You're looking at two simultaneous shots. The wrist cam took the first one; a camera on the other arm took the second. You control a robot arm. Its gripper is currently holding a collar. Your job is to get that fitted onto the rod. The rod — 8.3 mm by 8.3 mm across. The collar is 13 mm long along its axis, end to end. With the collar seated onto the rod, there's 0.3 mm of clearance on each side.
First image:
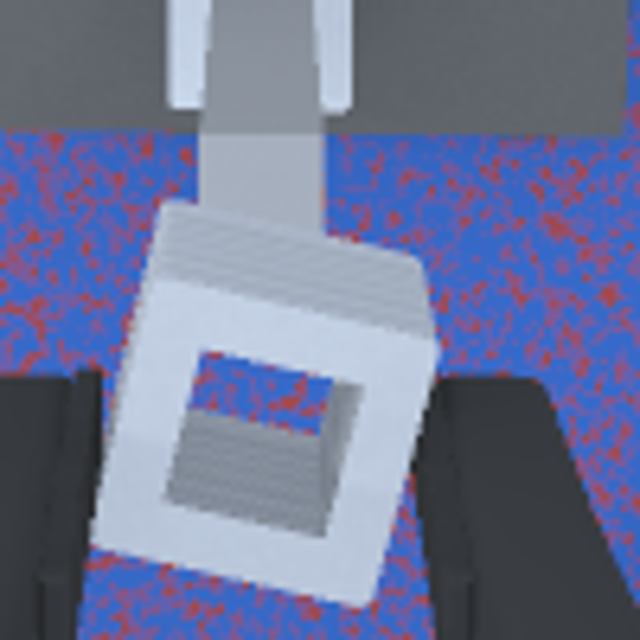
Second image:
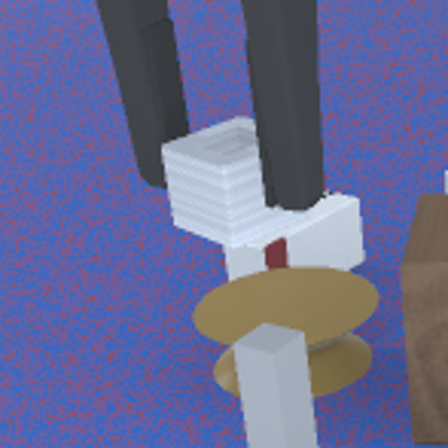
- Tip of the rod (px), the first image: (261, 194)
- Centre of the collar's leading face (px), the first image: (262, 350)
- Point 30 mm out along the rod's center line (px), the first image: (261, 376)
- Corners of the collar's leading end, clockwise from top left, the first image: (163, 195), (425, 256), (359, 501), (101, 442)
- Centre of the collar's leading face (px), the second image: (243, 221)
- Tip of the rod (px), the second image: (268, 337)
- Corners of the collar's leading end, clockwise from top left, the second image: (172, 226), (251, 194), (314, 216), (234, 250)
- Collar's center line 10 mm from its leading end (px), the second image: (234, 157)
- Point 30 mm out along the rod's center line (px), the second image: (244, 157)
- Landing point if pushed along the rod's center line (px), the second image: (260, 343)
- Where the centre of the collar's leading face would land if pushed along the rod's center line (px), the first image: (262, 227)

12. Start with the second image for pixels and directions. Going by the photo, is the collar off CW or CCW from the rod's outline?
It's off 13° CW.

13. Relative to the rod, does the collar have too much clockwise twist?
Yes.

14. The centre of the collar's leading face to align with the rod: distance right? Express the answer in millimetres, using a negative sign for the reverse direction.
1.5

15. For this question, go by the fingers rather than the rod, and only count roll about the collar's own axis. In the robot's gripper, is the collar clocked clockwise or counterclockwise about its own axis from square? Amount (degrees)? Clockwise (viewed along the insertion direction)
Clockwise, 14 degrees

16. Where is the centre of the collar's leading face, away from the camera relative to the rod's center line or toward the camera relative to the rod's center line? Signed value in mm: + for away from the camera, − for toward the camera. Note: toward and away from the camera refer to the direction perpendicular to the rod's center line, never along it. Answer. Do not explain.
-1.8

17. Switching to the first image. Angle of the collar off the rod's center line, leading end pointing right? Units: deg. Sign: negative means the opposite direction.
0
